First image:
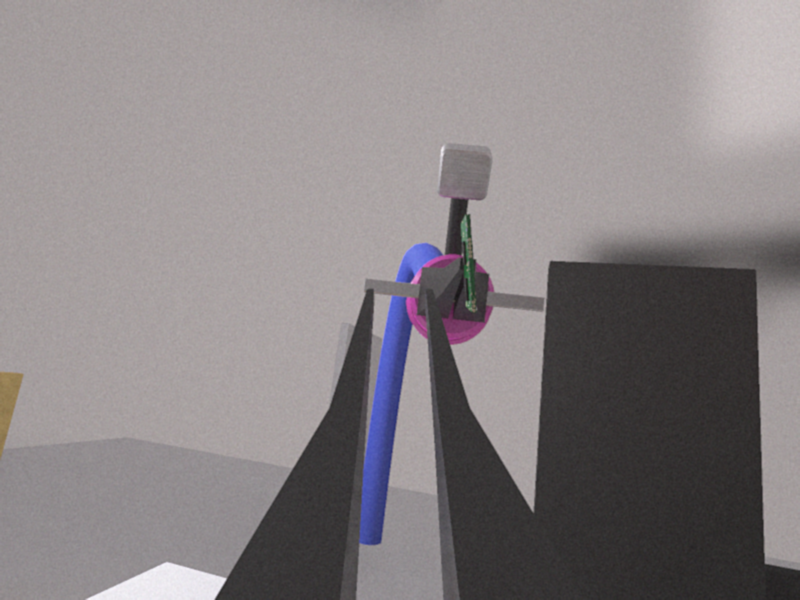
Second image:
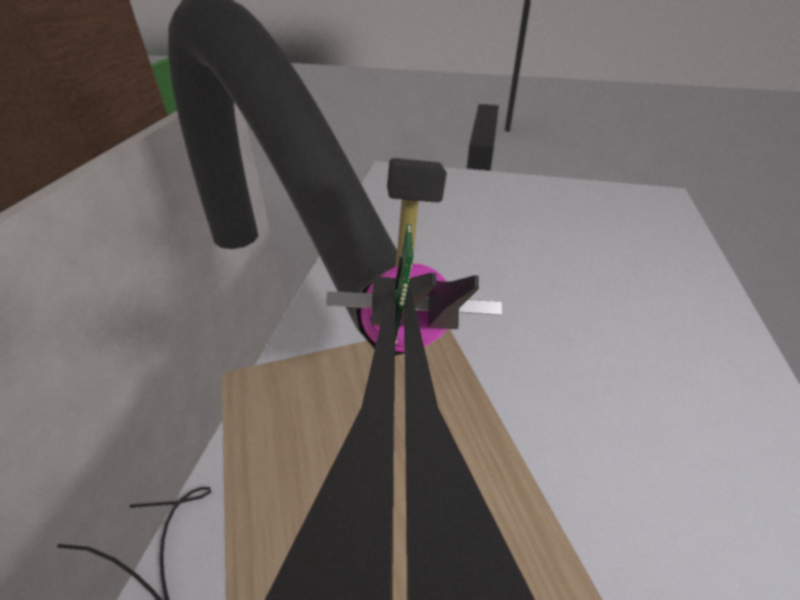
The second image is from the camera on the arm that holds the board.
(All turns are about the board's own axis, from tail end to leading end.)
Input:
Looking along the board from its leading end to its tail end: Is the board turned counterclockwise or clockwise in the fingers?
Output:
Counterclockwise
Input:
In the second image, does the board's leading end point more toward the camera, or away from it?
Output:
Away
